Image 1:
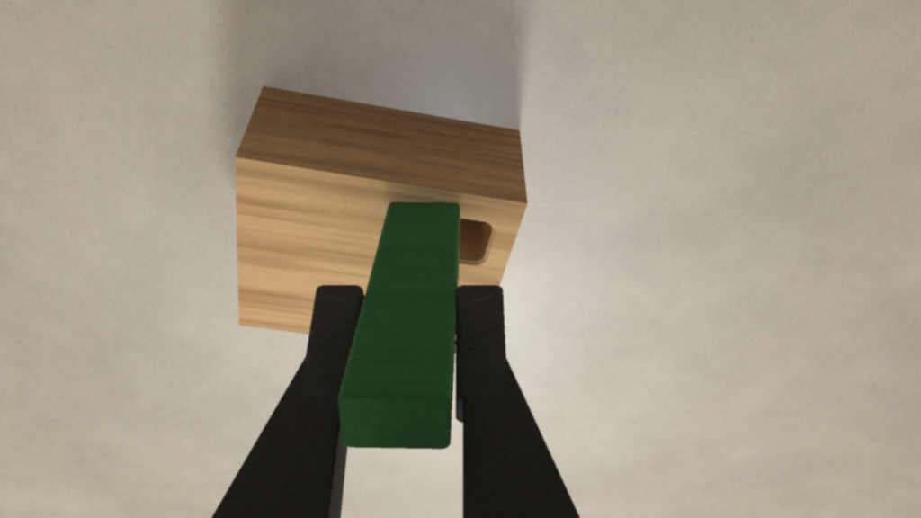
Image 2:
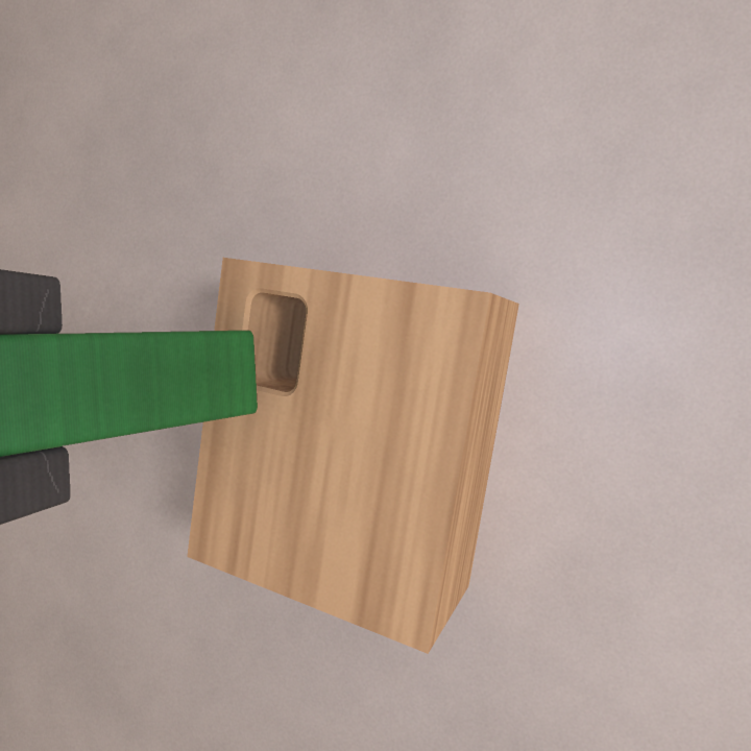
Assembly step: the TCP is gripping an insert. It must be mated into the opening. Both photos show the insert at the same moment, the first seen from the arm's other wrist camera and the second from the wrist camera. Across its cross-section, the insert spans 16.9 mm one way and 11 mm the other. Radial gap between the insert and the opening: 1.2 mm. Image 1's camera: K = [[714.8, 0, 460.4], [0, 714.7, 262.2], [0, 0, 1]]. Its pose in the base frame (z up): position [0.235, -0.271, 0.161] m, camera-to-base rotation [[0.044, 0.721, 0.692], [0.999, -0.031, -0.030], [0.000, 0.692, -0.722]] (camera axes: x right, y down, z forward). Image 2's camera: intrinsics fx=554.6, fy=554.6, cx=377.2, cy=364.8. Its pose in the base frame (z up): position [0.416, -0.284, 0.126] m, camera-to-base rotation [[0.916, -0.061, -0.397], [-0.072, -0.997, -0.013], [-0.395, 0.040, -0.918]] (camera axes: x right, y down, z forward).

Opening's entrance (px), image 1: [450, 239]
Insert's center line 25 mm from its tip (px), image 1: [416, 276]
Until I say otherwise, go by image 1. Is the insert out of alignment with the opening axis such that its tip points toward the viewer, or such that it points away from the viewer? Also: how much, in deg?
Away, 14.3 degrees
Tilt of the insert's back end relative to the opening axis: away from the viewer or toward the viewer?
Toward
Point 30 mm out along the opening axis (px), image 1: [448, 333]
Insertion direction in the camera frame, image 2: [0.40, -0.04, 0.92]
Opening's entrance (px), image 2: [271, 342]
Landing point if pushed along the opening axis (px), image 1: [424, 218]
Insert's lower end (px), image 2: [240, 371]
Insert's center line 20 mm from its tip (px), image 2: [149, 380]
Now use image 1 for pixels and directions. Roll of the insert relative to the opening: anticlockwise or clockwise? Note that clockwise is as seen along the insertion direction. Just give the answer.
Anticlockwise
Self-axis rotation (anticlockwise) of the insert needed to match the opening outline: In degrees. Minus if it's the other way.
-11.4
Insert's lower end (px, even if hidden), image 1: [424, 222]
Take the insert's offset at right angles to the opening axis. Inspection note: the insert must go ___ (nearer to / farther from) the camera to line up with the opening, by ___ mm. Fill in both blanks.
Farther from, 6.6 mm
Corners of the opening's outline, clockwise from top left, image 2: [250, 290], [305, 299], [292, 394], [238, 382]
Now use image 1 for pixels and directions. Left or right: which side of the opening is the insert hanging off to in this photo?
left
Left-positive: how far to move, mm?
-6.2 mm
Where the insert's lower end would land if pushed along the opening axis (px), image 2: [244, 371]
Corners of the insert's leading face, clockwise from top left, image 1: [390, 203], [457, 203], [457, 241], [392, 240]
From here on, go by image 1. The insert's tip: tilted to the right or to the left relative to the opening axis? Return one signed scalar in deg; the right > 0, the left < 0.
1.9
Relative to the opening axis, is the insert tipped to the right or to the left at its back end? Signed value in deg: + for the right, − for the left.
-1.9
